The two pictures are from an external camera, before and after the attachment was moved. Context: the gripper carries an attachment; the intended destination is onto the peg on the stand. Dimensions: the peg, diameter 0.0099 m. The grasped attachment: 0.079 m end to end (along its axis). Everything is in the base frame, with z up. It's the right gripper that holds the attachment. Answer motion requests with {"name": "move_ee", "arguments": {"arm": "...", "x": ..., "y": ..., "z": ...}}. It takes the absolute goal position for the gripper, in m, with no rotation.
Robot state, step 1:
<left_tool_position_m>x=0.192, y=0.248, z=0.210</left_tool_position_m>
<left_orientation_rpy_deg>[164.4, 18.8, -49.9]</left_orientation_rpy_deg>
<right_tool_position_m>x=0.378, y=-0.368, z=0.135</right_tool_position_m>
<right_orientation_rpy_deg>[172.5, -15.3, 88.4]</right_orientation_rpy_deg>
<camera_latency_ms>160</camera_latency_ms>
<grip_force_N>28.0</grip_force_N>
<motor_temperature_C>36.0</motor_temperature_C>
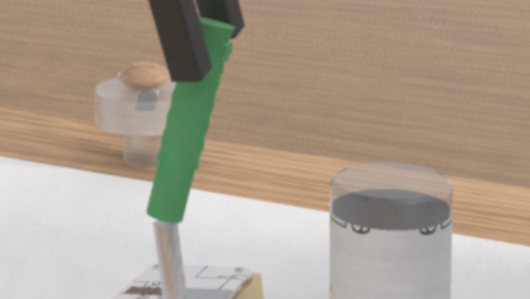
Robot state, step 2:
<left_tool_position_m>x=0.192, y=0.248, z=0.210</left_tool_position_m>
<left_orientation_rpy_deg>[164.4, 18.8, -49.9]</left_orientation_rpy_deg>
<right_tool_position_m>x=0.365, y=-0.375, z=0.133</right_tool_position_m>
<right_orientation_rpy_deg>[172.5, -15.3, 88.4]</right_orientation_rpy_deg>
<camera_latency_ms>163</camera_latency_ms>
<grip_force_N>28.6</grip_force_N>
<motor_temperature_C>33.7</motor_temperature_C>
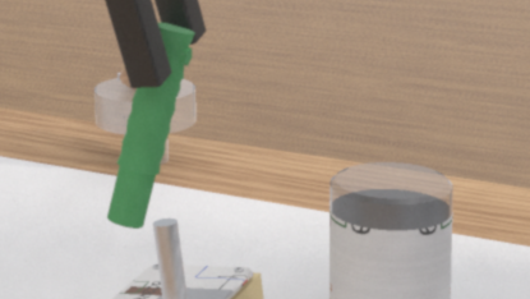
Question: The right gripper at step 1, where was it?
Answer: x=0.378, y=-0.368, z=0.135
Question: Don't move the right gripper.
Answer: {"name": "move_ee", "arguments": {"arm": "right", "x": 0.365, "y": -0.375, "z": 0.133}}
